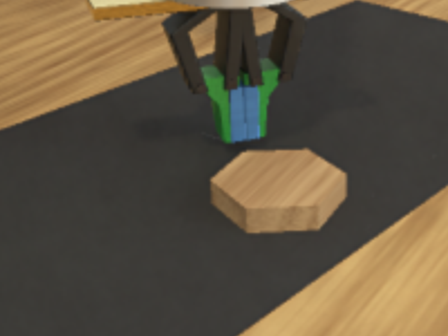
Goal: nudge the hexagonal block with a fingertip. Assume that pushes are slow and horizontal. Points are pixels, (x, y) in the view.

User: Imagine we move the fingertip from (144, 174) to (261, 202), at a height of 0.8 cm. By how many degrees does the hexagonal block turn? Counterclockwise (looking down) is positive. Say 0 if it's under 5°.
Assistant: 44
